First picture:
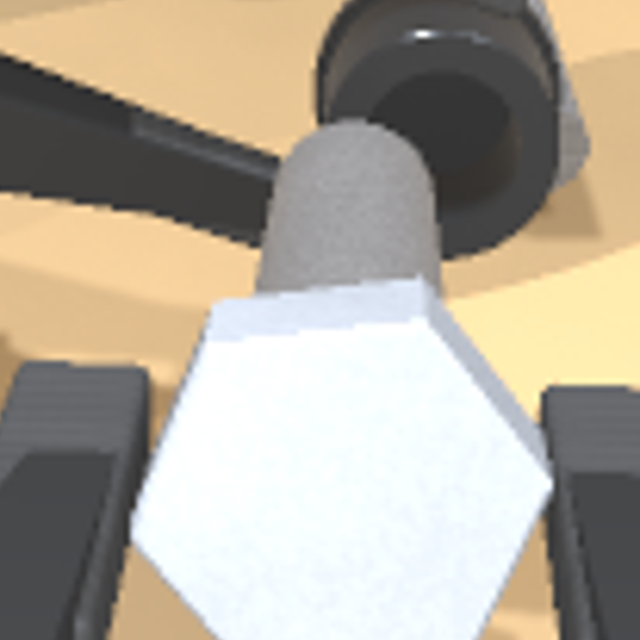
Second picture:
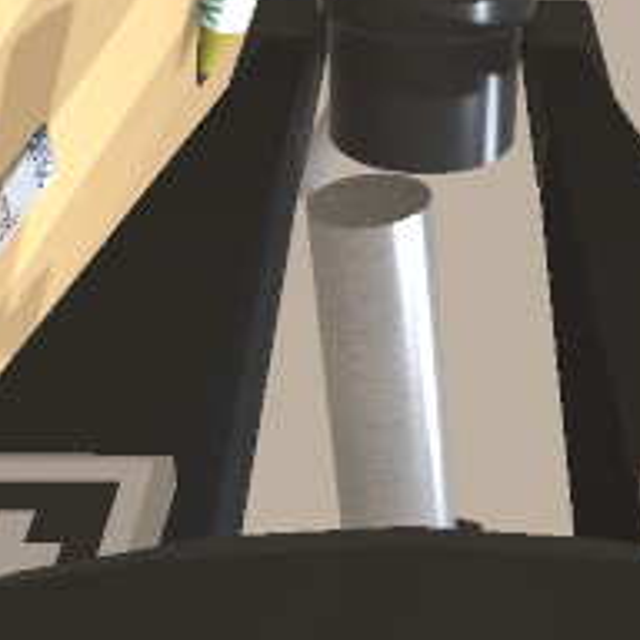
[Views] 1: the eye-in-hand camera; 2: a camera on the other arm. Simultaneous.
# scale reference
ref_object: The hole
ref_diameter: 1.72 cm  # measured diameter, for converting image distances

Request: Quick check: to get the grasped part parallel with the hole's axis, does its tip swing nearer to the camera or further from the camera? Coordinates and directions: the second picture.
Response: nearer
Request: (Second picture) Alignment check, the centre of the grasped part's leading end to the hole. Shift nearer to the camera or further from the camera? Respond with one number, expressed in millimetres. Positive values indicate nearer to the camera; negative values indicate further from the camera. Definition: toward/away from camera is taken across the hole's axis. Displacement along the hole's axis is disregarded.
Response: -7.2
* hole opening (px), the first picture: (441, 149)
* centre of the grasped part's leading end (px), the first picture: (353, 201)
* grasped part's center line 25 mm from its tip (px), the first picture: (350, 265)
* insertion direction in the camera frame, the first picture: [-0.05, -0.47, 0.88]
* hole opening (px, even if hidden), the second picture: (422, 134)
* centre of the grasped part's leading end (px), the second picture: (368, 199)
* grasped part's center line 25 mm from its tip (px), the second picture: (383, 361)
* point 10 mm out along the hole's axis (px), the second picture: (420, 199)
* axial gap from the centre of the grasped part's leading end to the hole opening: 6.4 mm
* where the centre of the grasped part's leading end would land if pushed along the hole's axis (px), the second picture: (369, 155)
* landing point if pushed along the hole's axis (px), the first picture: (354, 180)
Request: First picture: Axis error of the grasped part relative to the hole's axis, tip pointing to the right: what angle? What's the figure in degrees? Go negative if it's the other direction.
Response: 0
